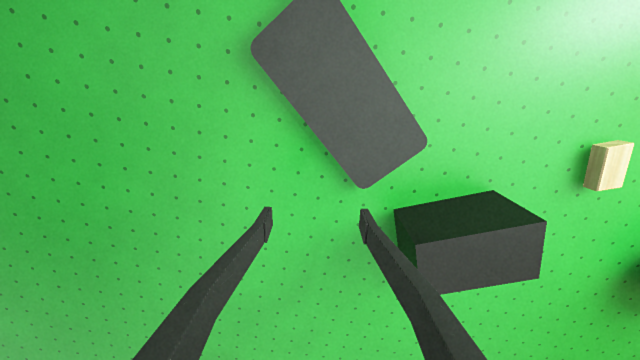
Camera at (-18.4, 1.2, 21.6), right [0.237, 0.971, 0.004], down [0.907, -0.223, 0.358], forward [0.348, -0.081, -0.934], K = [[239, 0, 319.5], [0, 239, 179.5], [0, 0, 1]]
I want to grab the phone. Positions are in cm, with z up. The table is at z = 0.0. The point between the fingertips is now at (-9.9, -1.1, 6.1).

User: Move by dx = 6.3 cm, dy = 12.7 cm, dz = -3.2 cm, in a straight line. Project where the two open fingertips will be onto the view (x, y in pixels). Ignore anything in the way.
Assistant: (433, 228) and (503, 229)

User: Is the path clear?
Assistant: No
